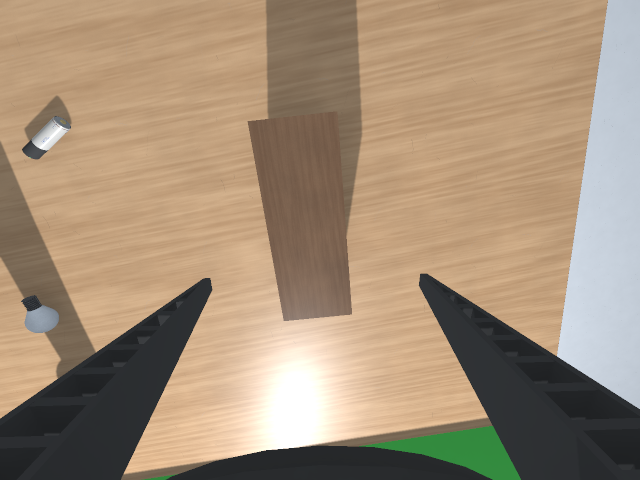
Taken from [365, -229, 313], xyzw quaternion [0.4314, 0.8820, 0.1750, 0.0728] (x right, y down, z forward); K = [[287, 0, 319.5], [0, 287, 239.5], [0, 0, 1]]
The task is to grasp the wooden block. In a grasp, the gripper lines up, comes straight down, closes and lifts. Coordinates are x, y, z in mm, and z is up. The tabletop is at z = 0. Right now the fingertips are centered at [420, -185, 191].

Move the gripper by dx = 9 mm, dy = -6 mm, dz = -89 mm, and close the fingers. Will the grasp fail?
Yes.

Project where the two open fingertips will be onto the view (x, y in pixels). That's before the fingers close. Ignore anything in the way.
[236, 228] and [366, 225]

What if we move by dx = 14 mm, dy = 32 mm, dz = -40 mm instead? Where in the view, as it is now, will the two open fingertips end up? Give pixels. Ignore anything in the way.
[263, 293] and [417, 290]

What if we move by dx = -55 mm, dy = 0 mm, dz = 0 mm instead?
[276, 195] and [509, 192]
